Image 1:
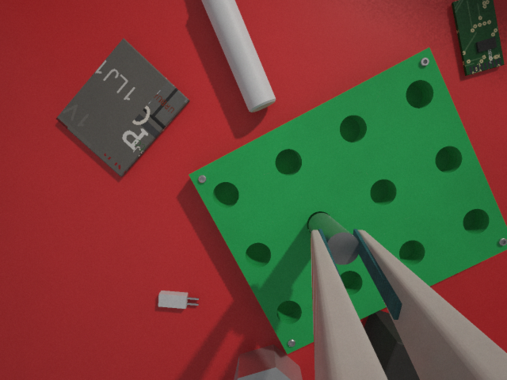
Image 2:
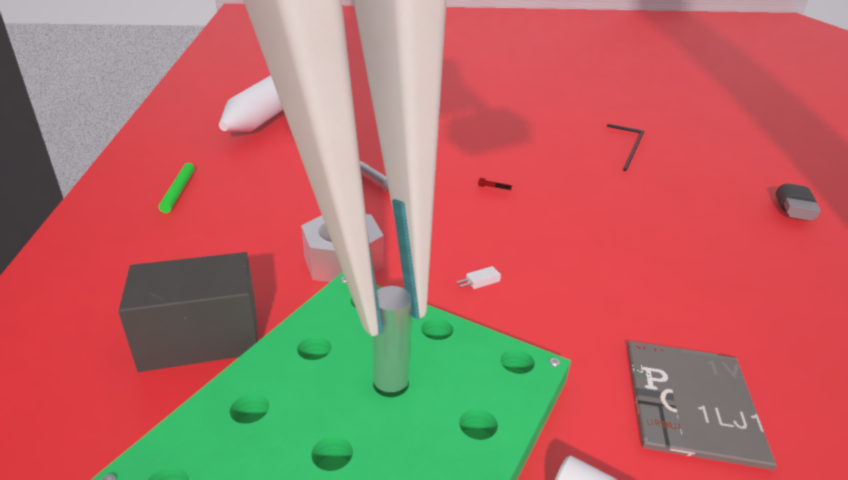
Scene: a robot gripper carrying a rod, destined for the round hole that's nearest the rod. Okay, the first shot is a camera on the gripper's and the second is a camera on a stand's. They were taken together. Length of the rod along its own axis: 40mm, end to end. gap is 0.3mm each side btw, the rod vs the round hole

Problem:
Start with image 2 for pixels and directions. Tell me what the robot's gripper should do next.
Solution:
It's lined up and straight, so guide it straight in.
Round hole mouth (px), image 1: (319, 224)
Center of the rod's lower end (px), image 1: (321, 225)
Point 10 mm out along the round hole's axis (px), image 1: (324, 228)
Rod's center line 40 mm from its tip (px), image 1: (342, 248)
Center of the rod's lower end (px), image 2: (390, 378)
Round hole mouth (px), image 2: (391, 383)
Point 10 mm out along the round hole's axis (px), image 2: (391, 365)
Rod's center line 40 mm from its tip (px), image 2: (391, 298)
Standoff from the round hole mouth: 2.7 mm
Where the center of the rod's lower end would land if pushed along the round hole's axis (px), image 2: (390, 383)
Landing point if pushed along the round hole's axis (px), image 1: (320, 224)
